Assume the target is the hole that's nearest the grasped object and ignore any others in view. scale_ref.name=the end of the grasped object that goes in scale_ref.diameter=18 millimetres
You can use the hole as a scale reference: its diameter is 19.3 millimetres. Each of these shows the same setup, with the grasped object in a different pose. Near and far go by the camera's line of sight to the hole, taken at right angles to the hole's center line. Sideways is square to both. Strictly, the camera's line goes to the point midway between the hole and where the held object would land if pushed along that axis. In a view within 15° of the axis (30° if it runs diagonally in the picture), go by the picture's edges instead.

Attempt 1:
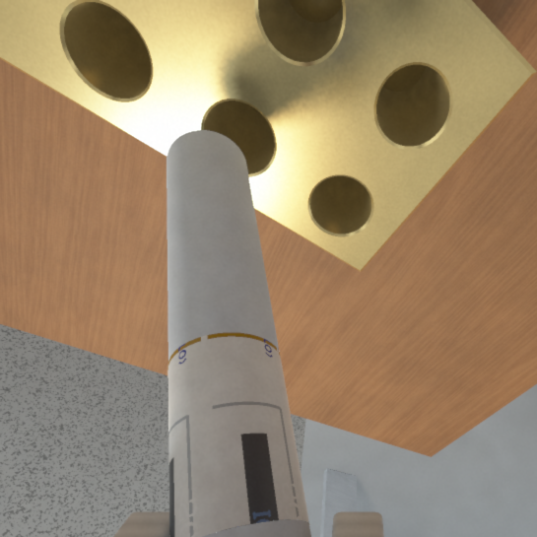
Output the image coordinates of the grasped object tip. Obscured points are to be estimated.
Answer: (207, 165)

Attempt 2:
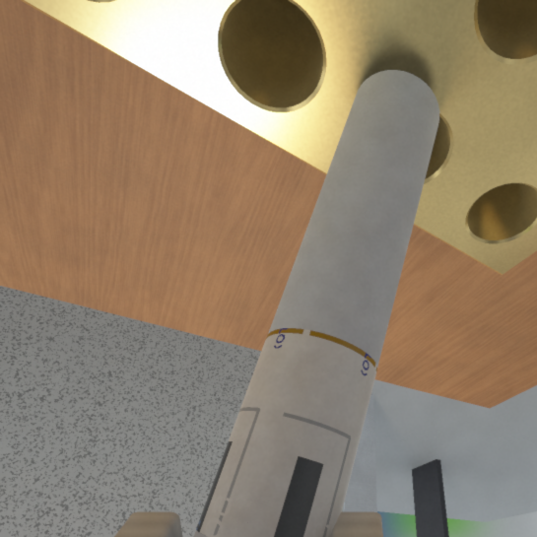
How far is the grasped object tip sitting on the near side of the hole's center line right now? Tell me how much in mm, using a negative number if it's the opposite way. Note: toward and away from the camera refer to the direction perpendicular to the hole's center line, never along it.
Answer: +10.9
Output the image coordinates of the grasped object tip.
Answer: (397, 111)

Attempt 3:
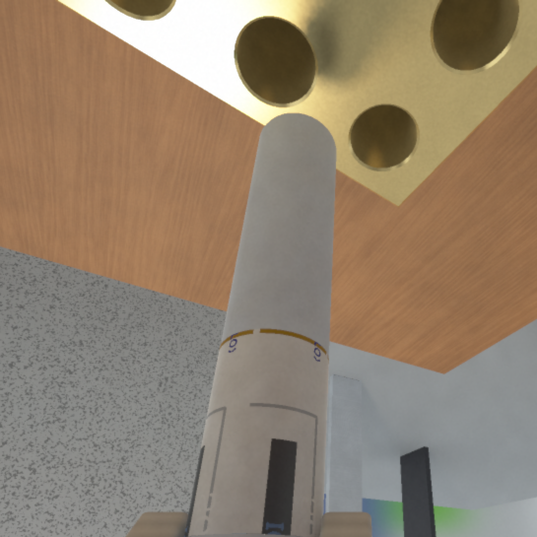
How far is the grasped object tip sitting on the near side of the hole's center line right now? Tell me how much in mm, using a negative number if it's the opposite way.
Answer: -4.7
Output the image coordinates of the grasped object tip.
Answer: (298, 148)
